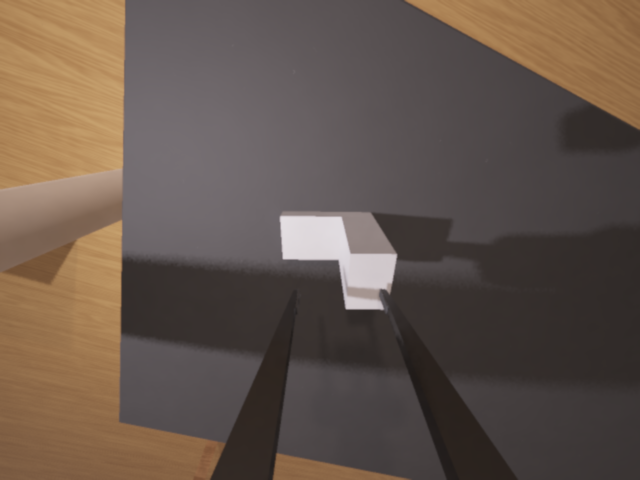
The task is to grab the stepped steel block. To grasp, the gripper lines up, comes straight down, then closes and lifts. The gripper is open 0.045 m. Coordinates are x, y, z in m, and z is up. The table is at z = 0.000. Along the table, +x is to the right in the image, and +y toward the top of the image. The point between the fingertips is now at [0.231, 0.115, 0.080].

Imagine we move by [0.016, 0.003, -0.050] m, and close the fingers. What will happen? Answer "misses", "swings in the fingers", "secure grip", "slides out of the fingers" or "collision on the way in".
secure grip
